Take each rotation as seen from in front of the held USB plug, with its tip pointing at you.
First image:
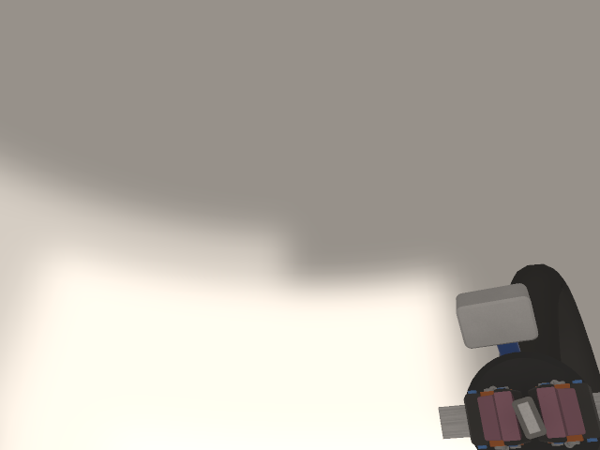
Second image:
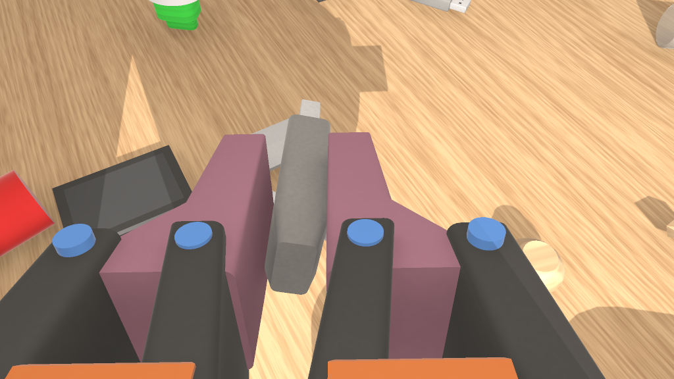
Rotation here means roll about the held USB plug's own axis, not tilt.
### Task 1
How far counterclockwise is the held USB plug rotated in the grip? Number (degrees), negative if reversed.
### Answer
12
